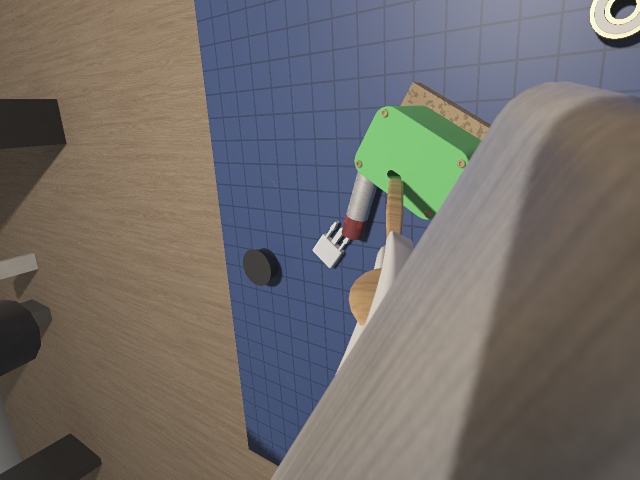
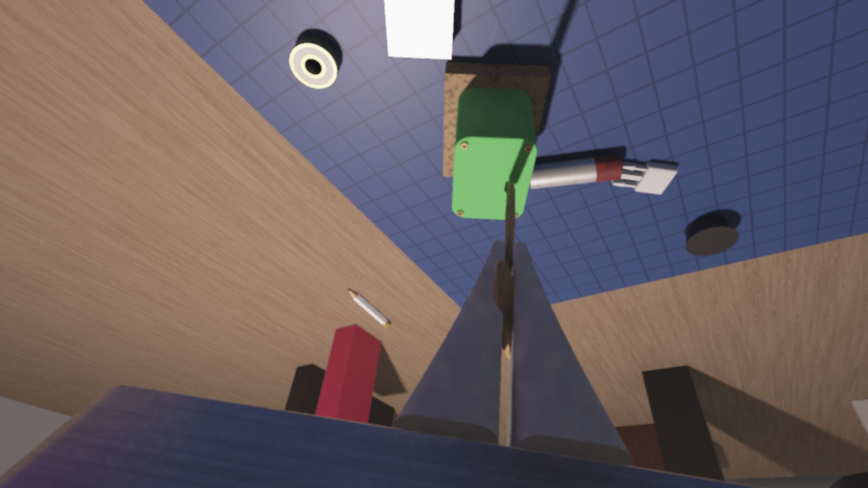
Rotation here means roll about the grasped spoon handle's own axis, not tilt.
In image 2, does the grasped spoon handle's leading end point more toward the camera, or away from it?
away
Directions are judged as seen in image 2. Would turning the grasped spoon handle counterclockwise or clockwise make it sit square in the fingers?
clockwise
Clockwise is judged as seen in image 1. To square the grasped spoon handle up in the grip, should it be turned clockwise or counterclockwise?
clockwise
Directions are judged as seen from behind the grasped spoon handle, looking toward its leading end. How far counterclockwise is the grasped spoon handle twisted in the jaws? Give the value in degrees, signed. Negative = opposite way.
18.5
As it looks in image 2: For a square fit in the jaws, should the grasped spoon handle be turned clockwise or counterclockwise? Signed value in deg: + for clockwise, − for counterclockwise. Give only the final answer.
18.5
